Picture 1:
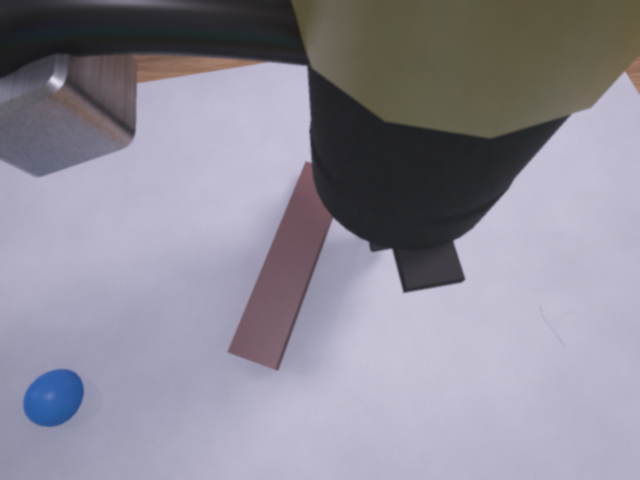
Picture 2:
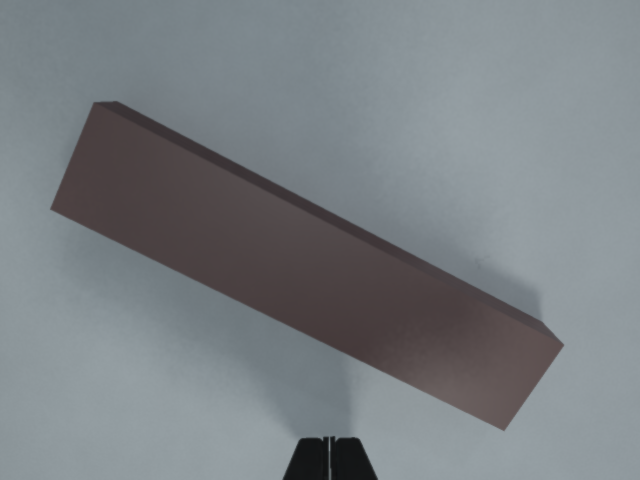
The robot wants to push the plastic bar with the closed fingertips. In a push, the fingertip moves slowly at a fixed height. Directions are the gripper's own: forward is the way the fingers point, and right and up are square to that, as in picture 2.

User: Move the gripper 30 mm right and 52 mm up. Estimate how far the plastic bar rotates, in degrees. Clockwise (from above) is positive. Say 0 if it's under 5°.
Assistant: -31

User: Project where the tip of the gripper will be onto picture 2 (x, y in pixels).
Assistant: (446, 273)
